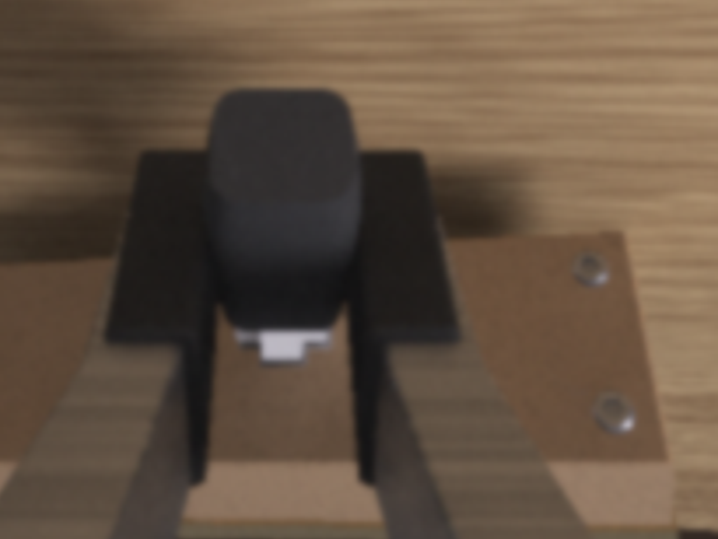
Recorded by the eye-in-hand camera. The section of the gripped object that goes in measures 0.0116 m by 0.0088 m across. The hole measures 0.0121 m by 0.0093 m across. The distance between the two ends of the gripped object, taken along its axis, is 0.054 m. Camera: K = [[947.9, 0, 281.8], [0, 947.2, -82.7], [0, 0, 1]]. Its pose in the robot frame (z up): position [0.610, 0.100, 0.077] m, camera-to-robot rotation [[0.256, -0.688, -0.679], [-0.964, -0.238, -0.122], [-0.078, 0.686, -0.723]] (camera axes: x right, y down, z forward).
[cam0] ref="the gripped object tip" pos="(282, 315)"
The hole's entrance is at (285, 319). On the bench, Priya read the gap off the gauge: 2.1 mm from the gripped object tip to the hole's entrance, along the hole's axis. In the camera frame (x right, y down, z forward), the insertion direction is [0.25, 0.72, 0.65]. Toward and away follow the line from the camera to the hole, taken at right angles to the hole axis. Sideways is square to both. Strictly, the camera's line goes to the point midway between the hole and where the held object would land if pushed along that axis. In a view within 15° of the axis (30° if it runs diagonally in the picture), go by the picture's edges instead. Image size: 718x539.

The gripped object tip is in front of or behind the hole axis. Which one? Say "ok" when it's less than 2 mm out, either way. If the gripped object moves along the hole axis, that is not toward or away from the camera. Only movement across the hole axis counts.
ok

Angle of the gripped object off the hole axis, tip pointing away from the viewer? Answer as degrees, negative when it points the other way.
16

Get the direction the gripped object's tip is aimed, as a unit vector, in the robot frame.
[-0.96, -0.24, -0.15]

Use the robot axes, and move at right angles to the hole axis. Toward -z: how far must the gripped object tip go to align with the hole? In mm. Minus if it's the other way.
0.3

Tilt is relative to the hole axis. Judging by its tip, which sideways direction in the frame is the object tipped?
Left

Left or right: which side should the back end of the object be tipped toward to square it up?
Left

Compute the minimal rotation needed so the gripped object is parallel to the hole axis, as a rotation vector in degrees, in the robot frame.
[-4, 8, 15]

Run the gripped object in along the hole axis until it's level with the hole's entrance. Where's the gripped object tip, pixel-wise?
(286, 321)

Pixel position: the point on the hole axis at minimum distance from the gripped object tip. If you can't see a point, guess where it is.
(282, 313)
